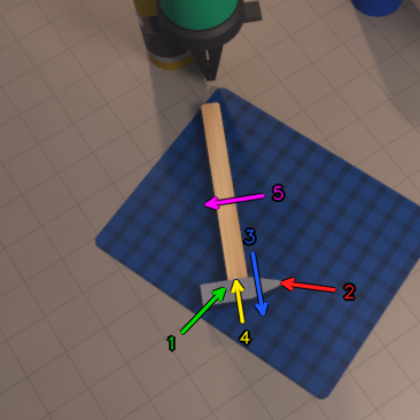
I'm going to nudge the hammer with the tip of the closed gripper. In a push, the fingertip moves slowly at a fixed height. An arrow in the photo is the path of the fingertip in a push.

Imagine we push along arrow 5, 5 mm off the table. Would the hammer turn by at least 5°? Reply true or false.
true
